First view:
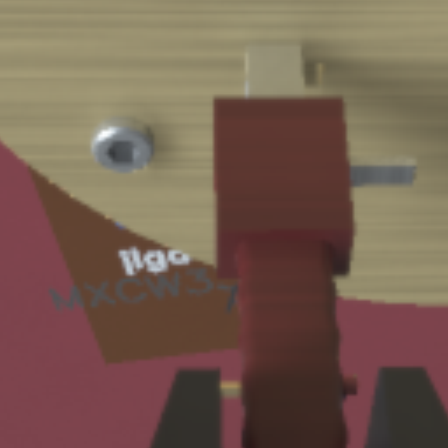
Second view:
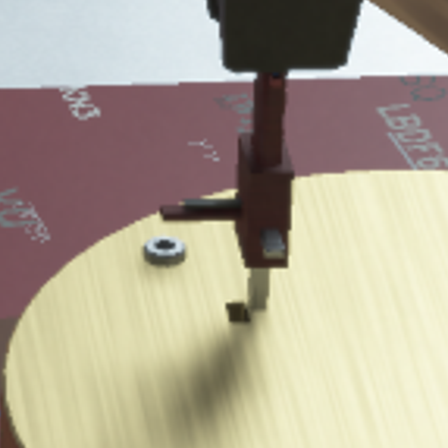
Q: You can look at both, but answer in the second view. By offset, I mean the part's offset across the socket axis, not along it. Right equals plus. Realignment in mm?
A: -2 mm

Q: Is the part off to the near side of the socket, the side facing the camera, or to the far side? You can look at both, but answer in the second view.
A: far
